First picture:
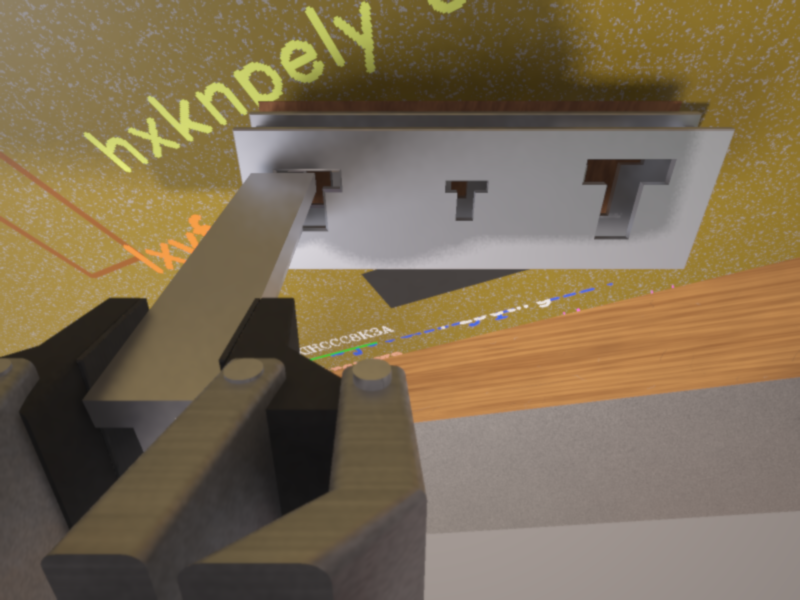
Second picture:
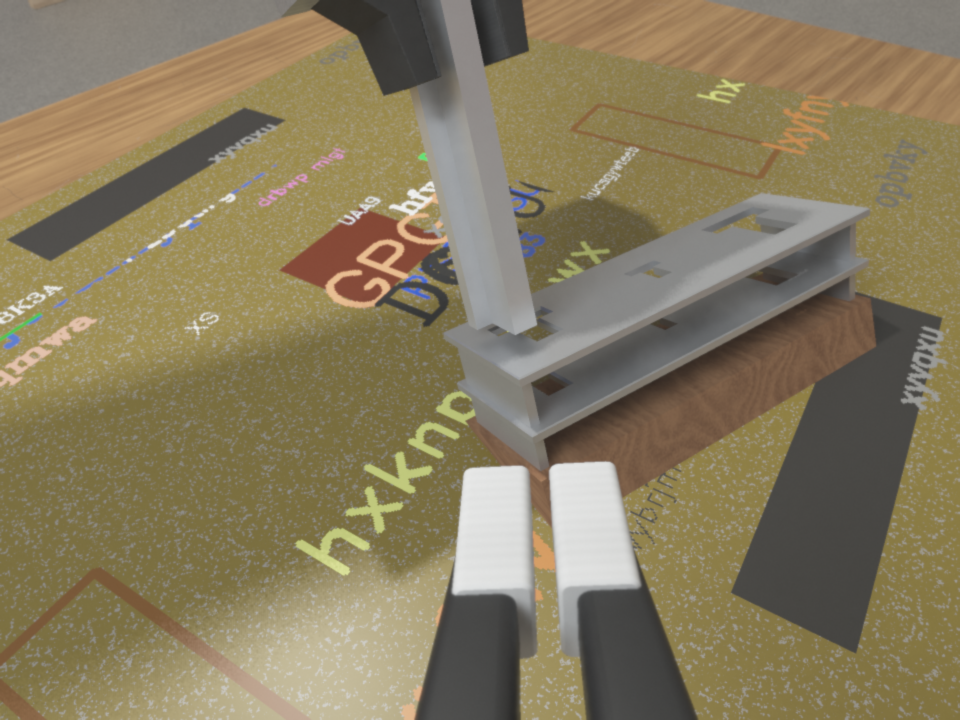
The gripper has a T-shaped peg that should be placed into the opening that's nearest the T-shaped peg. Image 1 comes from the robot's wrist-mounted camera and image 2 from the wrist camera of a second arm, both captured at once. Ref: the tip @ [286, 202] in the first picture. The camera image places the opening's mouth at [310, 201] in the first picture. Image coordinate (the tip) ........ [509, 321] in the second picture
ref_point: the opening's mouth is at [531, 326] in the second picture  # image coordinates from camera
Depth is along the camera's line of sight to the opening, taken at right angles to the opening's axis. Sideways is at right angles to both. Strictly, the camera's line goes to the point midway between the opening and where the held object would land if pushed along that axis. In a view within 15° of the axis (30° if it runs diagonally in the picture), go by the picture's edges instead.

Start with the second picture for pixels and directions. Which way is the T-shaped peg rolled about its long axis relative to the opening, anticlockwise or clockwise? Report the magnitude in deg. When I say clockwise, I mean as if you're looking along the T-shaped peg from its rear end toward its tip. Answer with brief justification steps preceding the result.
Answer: Across its tip, its midline runs from [483, 333] to [535, 310]
Matched to the opening, that would run from [483, 333] to [535, 310]
So it's rolled about 0°
Final answer: 0 degrees

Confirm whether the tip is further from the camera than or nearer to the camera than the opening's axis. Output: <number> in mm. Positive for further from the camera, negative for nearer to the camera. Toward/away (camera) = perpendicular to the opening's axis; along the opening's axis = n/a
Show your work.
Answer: The second picture: tip at [509, 321], opening at [531, 326]
The first picture: tip at [286, 202], opening at [310, 201]
Let g be the gap along the axis, d the offset away from the second picture's camera, and s the offset to the right in the second picture
s ≈ -6.0 mm
In the second picture it looks 2.6 mm out along the axis: 0.91 g + 0.42 d + 0.01 s = 2.6
In the first picture it looks 3.1 mm out along the axis: 0.41 g - 0.91 d + 0.04 s = 3.1
Solving: g = 3.8 mm, d = -1.9 mm
Final answer: -1.9

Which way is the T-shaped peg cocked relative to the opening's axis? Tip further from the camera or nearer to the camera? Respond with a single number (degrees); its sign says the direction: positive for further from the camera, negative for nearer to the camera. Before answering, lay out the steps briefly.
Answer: If it were straight, the T-shaped peg would be seen about 66° from end-on
It's seen about 66° from end-on
Its rear end leans 66 - 66 = 0°
Final answer: 0

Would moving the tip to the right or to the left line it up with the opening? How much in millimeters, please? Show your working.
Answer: Tip at [509, 321], opening at [531, 326]
Gap along the axis ≈ 3.8 mm
Pushed straight in, it lands at [512, 333]
Its miss has a component of 20.4 px to the left
Scale that way ≈ 3.39 px/mm
Offset = 20.4 / 3.39 = 6.0 mm
Final answer: 6.0 mm right
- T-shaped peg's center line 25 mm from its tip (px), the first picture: [267, 241]
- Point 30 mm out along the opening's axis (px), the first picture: [292, 247]
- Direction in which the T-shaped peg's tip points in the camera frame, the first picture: [0.00, -0.55, 0.83]
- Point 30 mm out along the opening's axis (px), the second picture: [511, 230]
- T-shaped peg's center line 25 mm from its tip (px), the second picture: [491, 241]
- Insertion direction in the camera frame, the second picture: [0.21, 0.87, 0.45]
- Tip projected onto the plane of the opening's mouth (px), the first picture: [289, 197]

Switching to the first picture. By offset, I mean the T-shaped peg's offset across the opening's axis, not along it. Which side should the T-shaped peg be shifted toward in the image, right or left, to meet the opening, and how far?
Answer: Right, 6.0 mm
